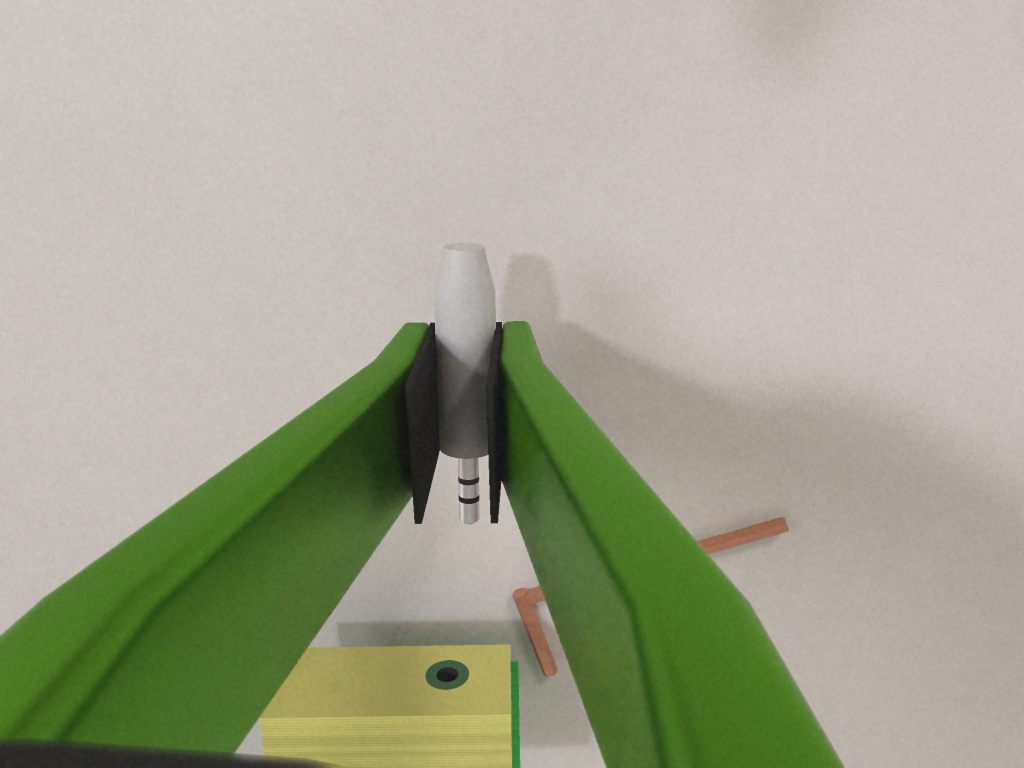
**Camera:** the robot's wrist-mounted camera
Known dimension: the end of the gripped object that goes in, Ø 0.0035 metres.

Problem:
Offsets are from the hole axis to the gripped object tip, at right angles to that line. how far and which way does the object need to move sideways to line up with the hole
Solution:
5.1 mm left
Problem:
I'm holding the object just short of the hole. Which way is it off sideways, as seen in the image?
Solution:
Right.
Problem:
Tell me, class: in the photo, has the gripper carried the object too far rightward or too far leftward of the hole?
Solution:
It has carried it too far rightward.
